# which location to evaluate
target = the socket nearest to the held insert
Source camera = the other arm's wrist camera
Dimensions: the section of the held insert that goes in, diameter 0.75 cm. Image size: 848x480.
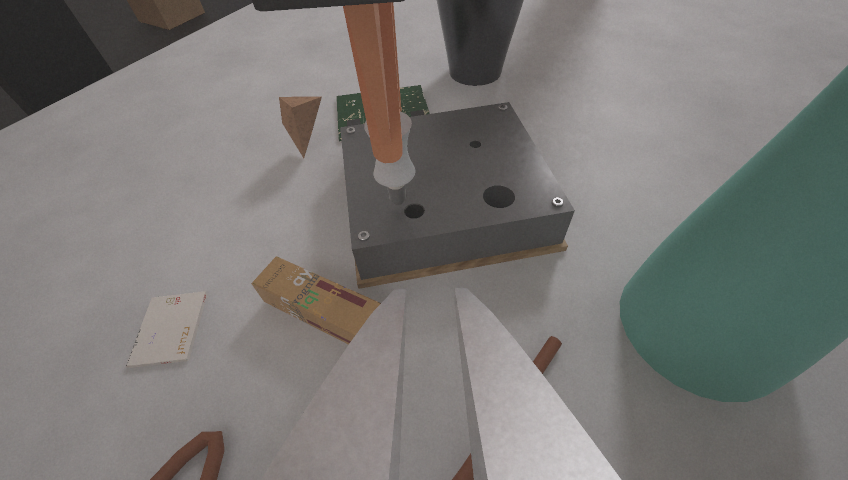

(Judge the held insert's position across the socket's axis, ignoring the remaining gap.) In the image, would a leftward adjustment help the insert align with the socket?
No
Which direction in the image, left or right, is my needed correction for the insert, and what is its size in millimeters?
Right, 6 mm
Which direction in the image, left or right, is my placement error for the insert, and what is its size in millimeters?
Left, 6 mm
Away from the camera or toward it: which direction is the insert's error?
Away from the camera.
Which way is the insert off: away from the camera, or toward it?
away
